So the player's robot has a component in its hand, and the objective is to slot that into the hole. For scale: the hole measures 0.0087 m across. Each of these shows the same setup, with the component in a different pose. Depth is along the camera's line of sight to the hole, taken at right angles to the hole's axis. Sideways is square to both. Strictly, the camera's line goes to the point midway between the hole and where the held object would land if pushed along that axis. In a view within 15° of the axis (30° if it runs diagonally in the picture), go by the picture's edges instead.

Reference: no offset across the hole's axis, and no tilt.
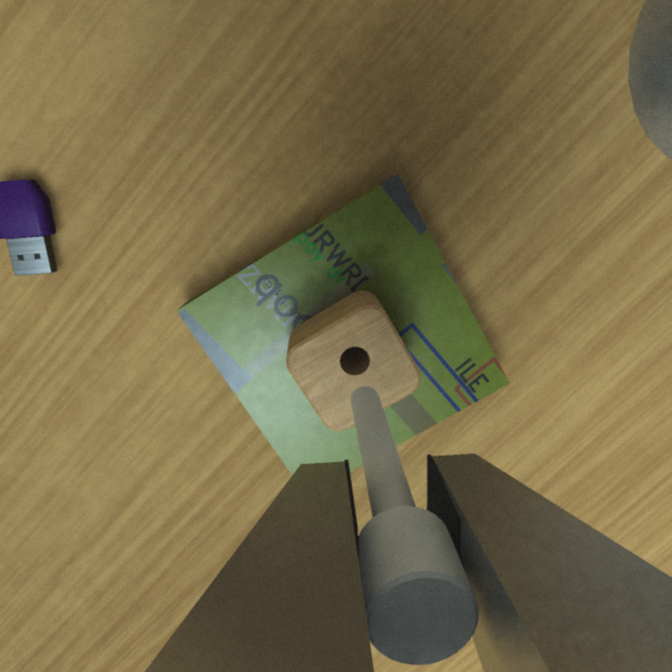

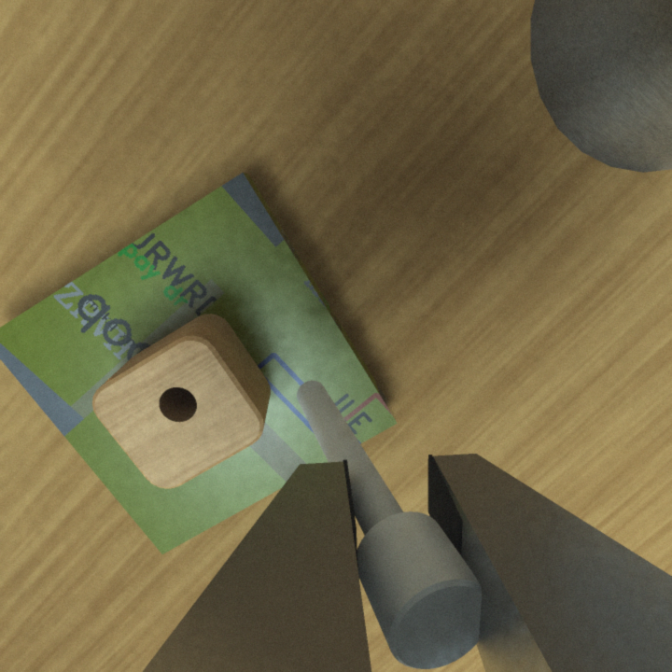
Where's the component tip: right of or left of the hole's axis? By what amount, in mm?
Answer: 28.4 mm right
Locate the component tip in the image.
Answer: [311, 394]
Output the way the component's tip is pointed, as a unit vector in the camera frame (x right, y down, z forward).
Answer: [-0.27, -0.32, 0.91]
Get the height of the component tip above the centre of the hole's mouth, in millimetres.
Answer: 0.9

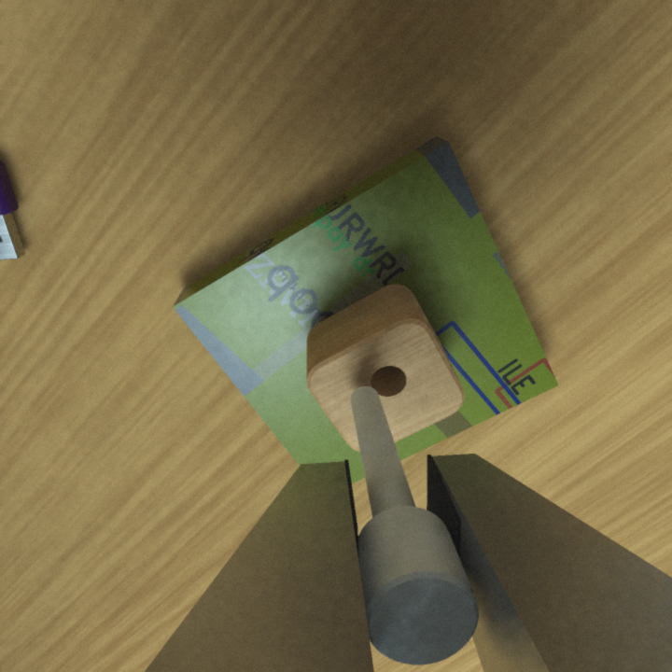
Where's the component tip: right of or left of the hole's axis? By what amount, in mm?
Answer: 6.5 mm left
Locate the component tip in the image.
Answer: [364, 399]
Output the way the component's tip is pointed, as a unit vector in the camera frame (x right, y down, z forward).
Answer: [-0.04, -0.28, 0.96]
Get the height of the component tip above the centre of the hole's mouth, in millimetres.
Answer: 5.0

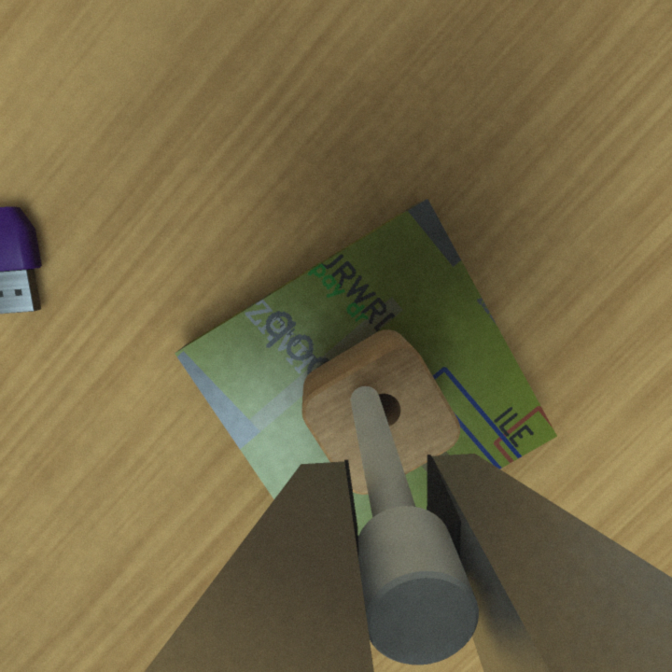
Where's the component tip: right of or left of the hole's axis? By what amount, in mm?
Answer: 3.1 mm left
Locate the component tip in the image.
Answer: [364, 399]
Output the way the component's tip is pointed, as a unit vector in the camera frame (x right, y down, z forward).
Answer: [-0.04, -0.28, 0.96]
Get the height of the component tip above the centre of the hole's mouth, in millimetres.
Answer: 4.1
